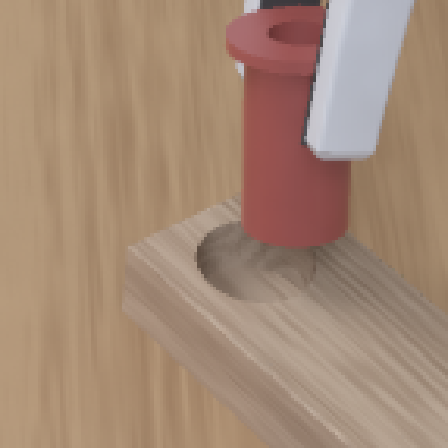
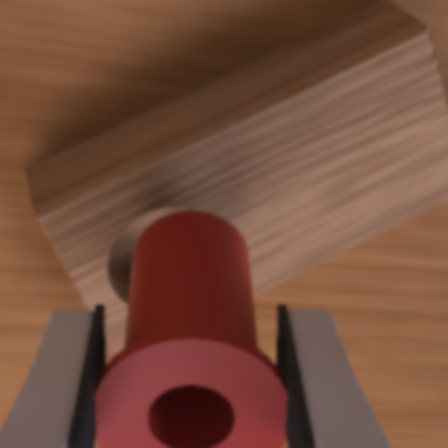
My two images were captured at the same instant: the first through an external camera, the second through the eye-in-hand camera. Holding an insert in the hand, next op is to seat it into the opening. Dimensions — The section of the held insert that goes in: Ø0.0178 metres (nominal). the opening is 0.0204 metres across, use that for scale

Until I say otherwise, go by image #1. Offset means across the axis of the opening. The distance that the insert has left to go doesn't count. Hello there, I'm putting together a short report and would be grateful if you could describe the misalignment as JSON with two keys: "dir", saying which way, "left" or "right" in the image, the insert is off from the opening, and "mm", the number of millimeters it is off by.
{"dir": "right", "mm": 5.5}
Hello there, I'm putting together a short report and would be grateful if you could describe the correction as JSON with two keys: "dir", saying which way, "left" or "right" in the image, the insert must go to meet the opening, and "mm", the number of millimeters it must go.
{"dir": "left", "mm": 5.5}
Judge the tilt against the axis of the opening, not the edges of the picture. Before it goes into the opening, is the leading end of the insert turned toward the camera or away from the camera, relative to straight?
toward
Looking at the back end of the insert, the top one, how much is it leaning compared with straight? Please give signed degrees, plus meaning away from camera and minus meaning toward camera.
+14°
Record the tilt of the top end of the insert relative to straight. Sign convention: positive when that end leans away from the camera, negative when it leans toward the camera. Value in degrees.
14°
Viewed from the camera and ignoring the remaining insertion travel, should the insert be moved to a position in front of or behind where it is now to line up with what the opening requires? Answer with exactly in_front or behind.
in_front
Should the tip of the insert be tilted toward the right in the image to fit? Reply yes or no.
no
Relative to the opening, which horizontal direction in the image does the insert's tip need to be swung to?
Left
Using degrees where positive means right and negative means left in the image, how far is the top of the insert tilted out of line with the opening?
-7°
